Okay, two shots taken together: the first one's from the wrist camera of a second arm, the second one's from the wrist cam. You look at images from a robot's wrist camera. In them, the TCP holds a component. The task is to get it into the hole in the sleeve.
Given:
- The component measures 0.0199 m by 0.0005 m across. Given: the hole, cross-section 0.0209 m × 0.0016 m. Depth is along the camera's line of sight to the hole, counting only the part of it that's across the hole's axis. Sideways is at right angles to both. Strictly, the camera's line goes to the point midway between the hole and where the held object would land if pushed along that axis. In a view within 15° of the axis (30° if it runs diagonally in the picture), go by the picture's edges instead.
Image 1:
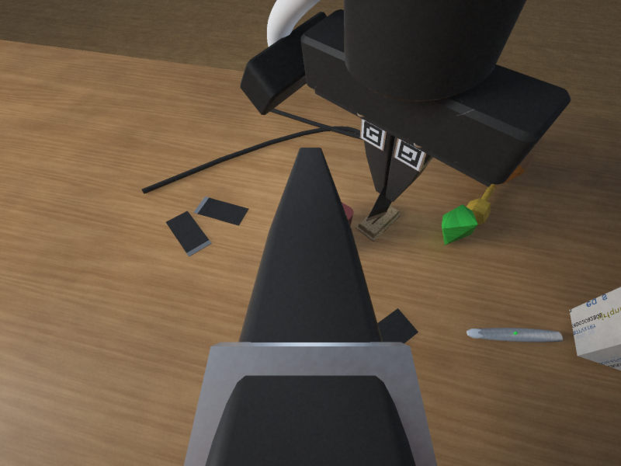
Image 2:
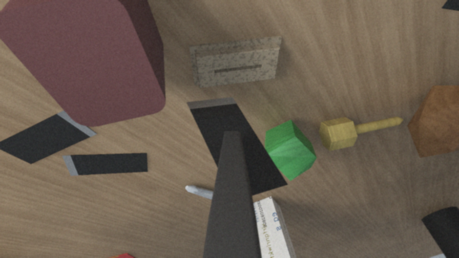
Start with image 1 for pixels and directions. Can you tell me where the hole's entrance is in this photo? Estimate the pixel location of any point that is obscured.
(379, 217)
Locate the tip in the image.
(375, 218)
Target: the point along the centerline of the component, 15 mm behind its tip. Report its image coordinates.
(383, 203)
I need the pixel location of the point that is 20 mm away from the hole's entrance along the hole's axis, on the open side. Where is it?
(385, 201)
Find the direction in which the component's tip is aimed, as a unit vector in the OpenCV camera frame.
[-0.21, 0.67, 0.71]
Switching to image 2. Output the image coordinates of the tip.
(210, 99)
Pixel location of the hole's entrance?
(238, 69)
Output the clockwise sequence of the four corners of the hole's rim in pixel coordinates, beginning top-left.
(214, 70), (262, 64), (261, 67), (214, 73)
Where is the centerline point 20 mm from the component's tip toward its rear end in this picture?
(230, 136)
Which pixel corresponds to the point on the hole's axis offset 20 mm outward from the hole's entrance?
(249, 100)
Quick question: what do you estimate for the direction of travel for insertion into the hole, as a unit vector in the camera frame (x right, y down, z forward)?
[-0.19, -0.75, 0.64]
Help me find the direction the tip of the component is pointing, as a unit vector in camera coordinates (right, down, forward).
[-0.41, -0.72, 0.56]
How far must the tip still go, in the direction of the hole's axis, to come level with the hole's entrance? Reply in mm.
14 mm
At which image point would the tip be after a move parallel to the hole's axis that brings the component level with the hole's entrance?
(206, 78)
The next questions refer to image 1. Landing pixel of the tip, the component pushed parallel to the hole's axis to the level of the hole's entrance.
(371, 228)
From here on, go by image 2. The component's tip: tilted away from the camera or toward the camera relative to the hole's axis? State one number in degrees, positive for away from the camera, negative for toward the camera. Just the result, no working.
-5
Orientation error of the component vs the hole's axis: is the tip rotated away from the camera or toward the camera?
Toward
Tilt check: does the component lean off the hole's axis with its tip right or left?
Left
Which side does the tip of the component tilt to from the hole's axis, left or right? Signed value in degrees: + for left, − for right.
13
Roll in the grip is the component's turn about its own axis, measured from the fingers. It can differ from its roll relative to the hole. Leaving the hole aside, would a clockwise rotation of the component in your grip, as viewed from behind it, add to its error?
Yes
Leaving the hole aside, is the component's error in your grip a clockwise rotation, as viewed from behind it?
Yes
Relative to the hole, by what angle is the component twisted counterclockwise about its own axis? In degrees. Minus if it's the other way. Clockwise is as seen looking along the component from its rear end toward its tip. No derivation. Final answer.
-14
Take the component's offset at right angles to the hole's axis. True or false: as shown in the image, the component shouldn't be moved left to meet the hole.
True
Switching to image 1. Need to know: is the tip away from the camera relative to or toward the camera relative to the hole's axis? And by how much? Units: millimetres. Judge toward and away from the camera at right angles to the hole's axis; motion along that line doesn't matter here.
Toward, 14 mm
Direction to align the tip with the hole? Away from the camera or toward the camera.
Away
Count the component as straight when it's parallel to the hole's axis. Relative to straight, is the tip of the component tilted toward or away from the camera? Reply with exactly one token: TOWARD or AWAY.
TOWARD
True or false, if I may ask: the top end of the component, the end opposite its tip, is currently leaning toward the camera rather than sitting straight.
False
